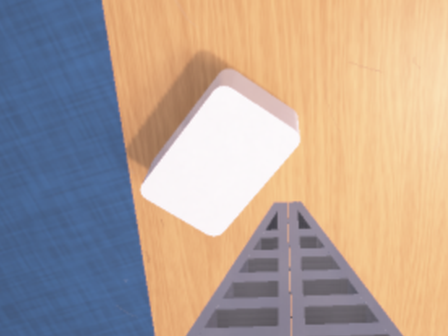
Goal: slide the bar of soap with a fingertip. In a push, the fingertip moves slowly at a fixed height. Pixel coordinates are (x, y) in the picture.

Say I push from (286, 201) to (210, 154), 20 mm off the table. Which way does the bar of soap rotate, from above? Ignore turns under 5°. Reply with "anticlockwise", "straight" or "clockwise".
straight
